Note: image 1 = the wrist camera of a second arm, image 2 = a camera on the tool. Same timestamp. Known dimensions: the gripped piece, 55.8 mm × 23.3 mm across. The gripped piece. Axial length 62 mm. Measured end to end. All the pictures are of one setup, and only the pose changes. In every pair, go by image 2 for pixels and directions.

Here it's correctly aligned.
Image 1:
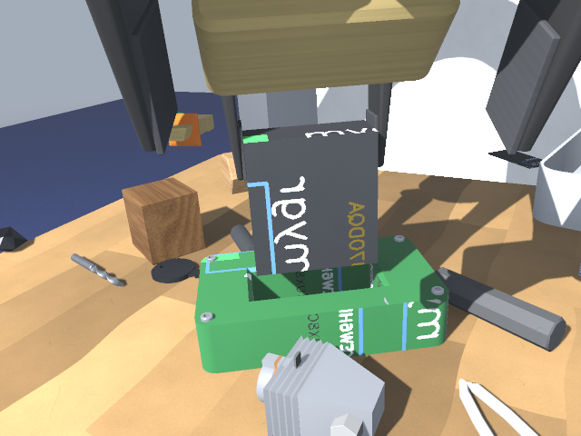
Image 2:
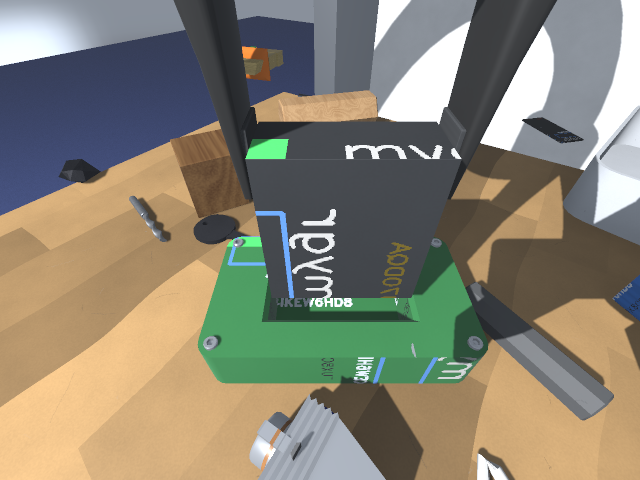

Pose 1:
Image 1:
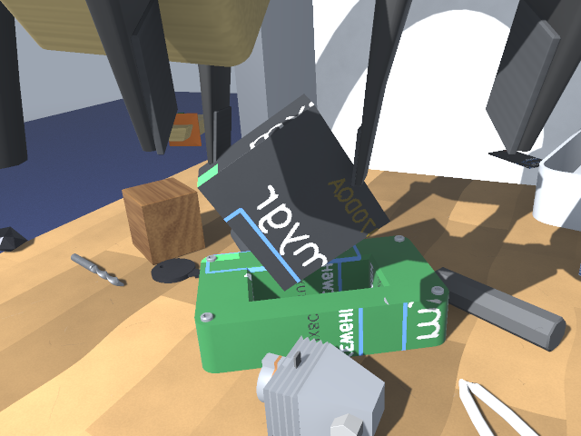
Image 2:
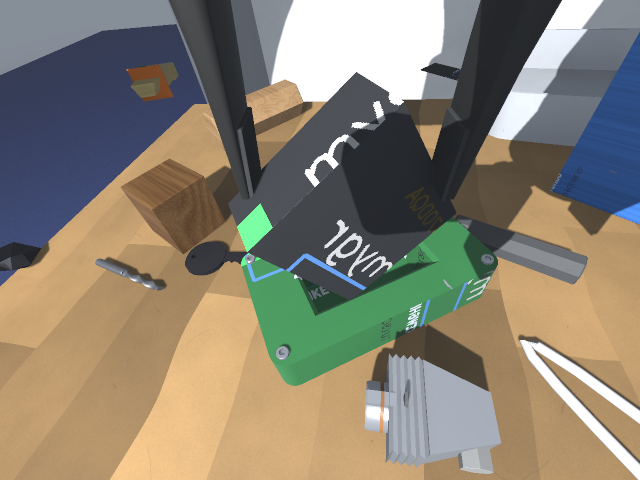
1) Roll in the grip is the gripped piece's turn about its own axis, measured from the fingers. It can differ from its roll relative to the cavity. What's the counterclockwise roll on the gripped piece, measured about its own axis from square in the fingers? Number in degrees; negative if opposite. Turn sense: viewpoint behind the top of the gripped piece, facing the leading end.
30
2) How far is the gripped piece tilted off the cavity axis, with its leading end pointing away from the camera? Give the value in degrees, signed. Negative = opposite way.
19
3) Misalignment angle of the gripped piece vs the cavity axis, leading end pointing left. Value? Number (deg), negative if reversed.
-25
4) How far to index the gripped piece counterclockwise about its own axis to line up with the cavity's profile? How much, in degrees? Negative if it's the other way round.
-1
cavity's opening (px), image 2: (363, 262)
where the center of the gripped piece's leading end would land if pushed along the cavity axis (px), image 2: (383, 267)

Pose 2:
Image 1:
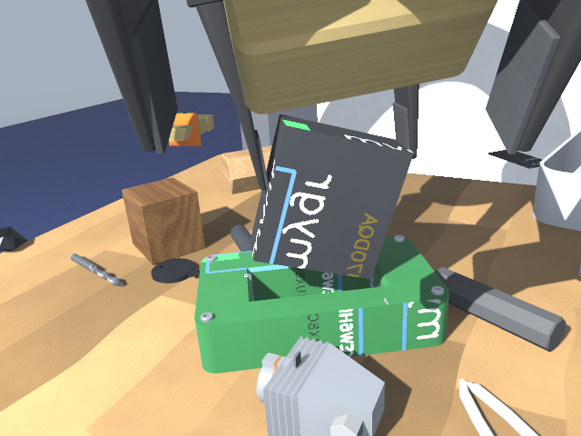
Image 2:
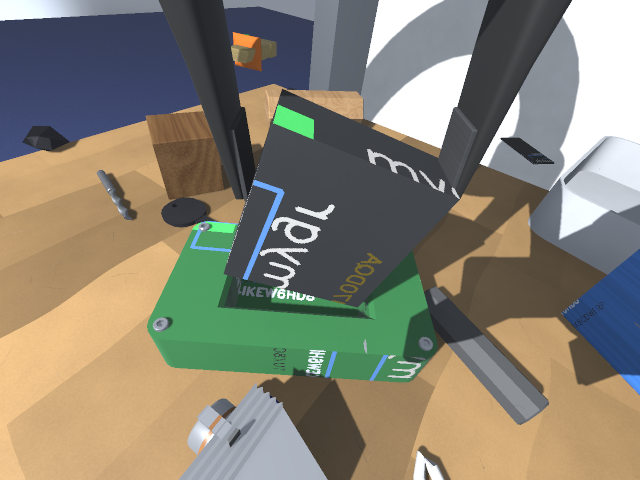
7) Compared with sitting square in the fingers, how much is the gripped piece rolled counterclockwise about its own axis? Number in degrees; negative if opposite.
0
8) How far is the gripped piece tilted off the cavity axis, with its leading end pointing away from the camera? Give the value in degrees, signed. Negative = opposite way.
0
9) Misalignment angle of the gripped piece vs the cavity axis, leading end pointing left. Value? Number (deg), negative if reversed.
17
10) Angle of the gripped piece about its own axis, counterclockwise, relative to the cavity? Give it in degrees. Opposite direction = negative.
1
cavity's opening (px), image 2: (300, 281)
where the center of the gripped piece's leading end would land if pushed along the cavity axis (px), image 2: (295, 284)

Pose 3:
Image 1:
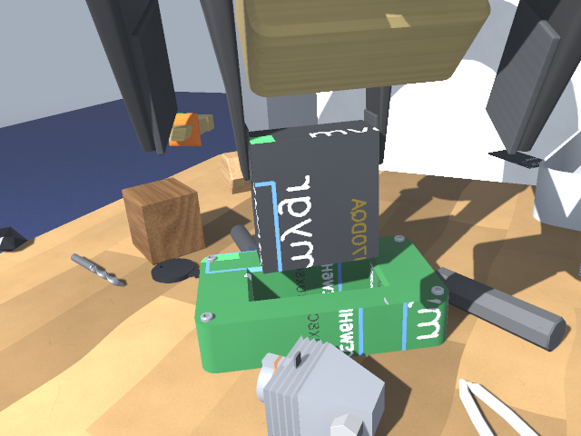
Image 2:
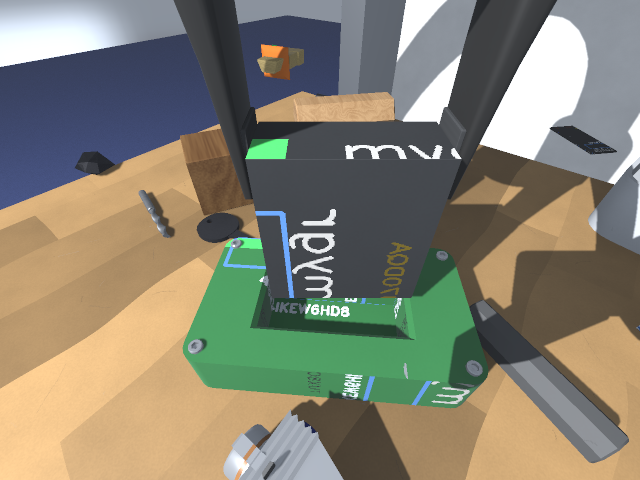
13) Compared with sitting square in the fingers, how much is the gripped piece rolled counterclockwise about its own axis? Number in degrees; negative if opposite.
0
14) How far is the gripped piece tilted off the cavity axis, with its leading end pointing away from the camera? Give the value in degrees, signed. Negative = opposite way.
0
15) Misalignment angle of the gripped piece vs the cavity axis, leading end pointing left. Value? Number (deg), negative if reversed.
0
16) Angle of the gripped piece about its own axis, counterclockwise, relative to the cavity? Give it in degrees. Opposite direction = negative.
5
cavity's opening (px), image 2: (333, 299)
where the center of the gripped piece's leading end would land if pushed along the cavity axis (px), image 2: (339, 286)

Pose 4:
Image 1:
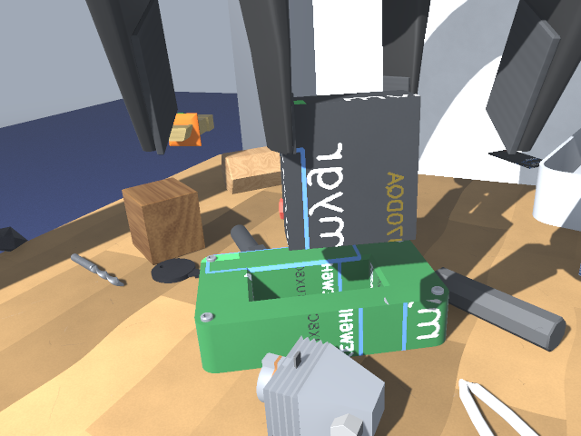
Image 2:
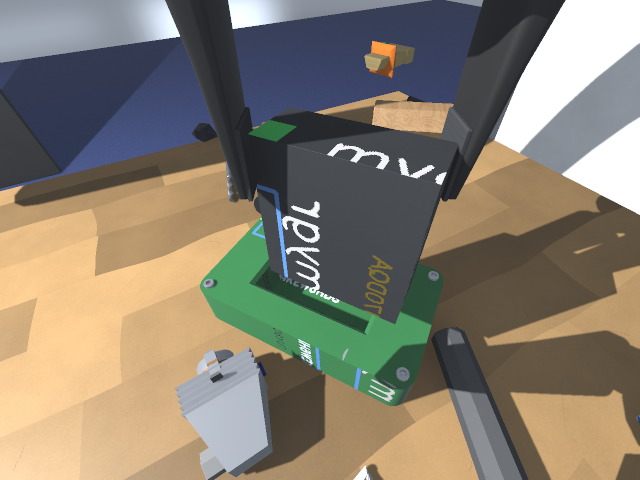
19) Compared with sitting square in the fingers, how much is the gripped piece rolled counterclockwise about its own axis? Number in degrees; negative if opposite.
-28
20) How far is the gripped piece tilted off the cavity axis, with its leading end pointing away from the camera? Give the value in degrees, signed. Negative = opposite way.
-2
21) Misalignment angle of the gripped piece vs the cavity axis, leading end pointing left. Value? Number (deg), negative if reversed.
2
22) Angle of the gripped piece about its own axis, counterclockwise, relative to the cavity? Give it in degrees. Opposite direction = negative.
-1
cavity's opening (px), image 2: (319, 282)
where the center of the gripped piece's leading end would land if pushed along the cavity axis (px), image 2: (339, 305)

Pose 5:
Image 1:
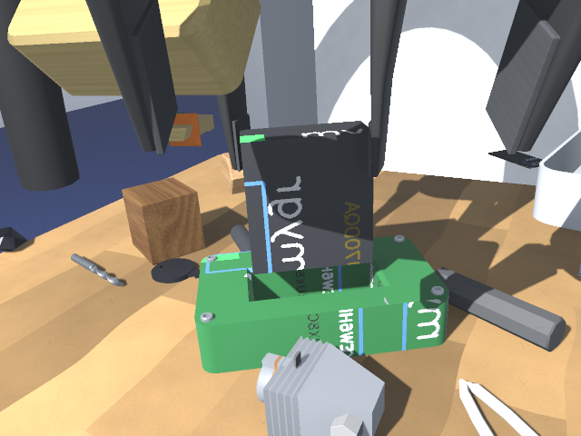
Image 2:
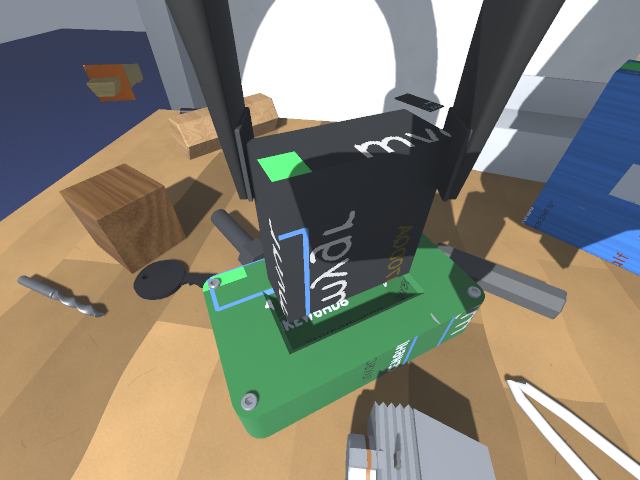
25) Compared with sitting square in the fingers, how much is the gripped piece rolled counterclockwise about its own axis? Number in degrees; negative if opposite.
26
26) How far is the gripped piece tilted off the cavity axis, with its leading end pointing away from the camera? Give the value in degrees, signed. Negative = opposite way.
0
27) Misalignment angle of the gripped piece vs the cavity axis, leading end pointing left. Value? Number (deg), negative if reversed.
0
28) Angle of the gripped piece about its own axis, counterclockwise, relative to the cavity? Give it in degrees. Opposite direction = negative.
0
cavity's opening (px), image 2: (343, 291)
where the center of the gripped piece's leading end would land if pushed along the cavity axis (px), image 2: (338, 289)
